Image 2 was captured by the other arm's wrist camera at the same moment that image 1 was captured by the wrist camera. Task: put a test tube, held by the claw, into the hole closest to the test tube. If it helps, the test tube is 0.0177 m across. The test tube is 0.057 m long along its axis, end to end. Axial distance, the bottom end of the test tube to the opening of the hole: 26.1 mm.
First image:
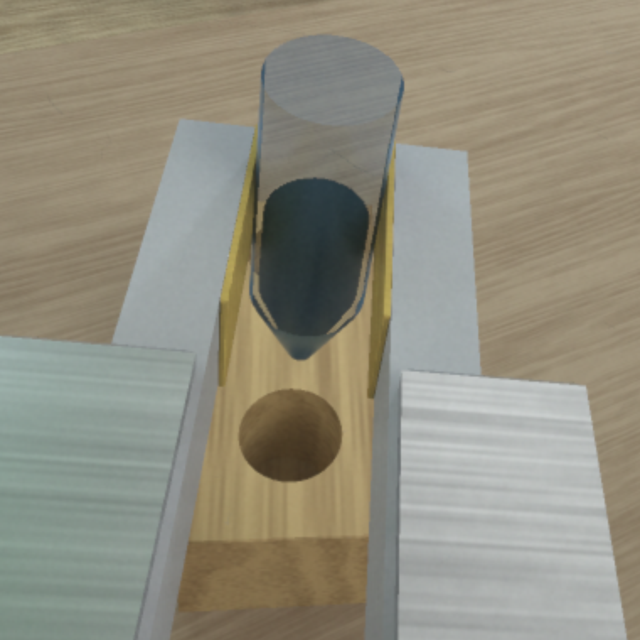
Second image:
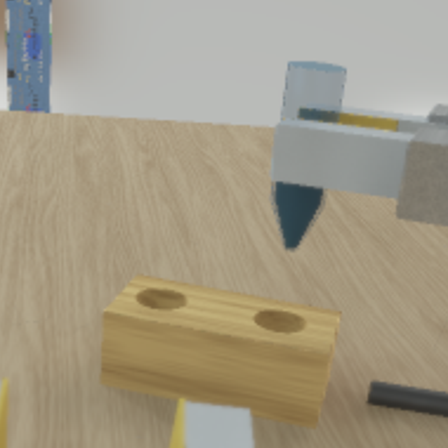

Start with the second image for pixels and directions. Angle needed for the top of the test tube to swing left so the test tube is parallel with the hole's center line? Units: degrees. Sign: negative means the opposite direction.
0

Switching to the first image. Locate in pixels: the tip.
(300,349)

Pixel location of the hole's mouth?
(291,433)

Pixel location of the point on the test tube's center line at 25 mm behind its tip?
(312,249)

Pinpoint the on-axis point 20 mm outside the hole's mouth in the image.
(297,371)

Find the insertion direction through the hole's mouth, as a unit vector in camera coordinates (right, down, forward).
[-0.16, 0.73, 0.67]

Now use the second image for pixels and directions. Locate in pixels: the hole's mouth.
(280,321)

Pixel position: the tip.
(290,249)

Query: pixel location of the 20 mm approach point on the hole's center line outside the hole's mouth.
(288,266)

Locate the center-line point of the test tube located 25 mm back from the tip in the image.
(301,174)

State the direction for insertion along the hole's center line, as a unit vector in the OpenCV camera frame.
[-0.09, 0.86, 0.50]

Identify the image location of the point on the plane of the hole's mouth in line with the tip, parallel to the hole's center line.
(279,321)

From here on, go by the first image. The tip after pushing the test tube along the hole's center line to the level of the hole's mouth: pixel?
(291,432)
